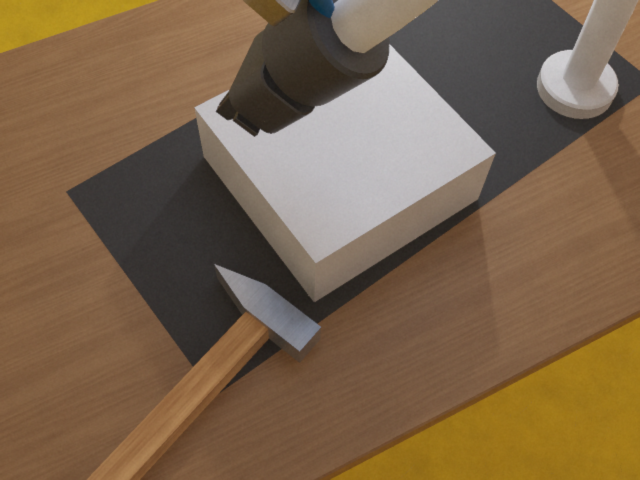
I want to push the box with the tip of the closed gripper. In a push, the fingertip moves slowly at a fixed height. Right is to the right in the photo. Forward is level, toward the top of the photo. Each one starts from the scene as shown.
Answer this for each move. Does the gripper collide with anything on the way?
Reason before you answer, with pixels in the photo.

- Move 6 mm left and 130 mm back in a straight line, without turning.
Path of the gripper's tip: [223, 112] to [204, 243]
Height above the table: 169 mm to 169 mm
Nothing is in the way.
Answer: No

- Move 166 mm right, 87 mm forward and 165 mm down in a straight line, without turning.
Path of the gripper's tip: [223, 112] to [390, 145]
Height above the table: 169 mm to 5 mm
After 121 mm, a finger hits the box at [319, 134].
Answer: Yes

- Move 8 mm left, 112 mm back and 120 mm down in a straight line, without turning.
Path of the gripper's tip: [223, 112] to [218, 288]
Height above the table: 169 mm to 49 mm
Nothing is in the way.
Answer: No

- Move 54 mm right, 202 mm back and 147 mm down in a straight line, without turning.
Path of the gripper's tip: [223, 112] to [283, 390]
Height above the table: 169 mm to 23 mm
Nothing is in the way.
Answer: No
